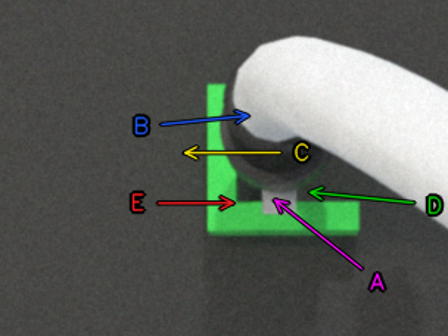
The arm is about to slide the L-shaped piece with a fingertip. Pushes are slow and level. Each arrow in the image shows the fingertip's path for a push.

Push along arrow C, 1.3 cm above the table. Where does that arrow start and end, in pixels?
From (280, 152) to (185, 152)

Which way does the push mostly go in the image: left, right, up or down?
left

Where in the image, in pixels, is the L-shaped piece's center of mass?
(256, 187)

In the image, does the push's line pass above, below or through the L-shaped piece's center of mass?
Above it

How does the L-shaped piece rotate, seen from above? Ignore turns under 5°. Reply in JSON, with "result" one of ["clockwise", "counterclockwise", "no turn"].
{"result": "counterclockwise"}
